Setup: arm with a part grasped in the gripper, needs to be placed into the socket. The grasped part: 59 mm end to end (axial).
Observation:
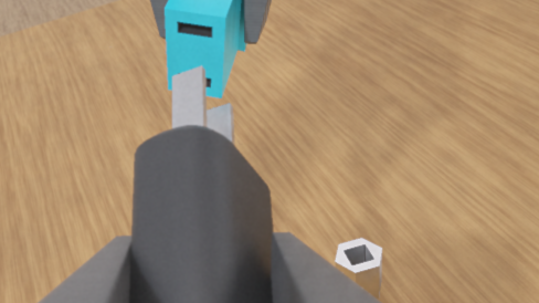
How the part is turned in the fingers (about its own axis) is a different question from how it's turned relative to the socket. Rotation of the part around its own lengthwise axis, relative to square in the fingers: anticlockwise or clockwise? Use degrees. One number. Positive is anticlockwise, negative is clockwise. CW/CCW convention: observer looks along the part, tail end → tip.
+26

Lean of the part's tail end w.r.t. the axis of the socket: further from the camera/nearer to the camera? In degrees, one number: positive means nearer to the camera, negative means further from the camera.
-8

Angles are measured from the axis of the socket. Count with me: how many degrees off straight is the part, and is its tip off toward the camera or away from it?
8 degrees, toward the camera.

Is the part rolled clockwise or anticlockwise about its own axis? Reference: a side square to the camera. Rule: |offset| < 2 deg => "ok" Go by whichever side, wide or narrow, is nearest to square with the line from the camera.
anticlockwise

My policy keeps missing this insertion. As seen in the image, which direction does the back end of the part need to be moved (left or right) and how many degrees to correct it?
Left, 17 degrees

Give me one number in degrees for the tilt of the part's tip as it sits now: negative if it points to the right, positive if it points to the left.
+17°

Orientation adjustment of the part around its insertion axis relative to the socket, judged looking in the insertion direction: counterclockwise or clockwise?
clockwise

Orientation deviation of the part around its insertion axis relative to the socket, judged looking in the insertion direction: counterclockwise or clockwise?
counterclockwise
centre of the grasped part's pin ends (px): [203, 90]
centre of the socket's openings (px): [194, 56]
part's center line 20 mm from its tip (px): [206, 177]
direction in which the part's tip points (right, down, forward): [-0.02, -0.90, 0.44]
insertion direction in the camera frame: [0.22, -0.77, 0.60]
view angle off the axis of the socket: 38 deg
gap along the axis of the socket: 10.4 mm
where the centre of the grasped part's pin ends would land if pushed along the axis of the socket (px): [215, 59]
